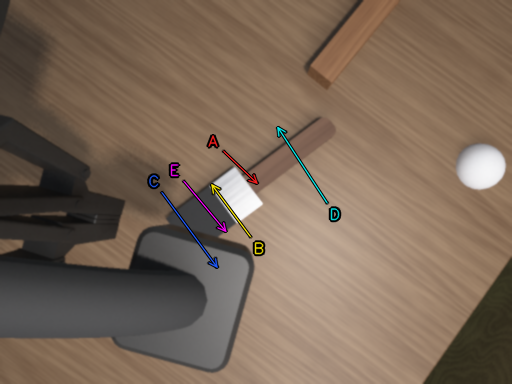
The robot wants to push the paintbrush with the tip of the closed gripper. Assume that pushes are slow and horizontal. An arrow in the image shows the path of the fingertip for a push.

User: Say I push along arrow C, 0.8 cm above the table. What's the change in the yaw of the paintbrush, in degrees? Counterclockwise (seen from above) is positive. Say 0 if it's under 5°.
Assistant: 38
